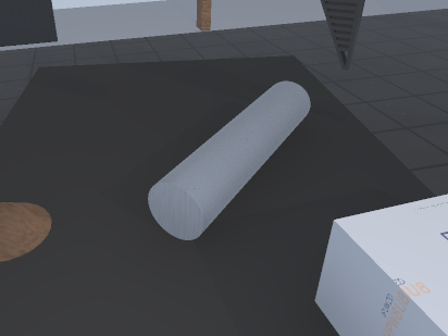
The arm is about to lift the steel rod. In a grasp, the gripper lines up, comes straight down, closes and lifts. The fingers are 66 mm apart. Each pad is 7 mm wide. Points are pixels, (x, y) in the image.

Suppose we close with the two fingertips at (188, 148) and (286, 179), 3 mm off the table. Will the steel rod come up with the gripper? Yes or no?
Yes
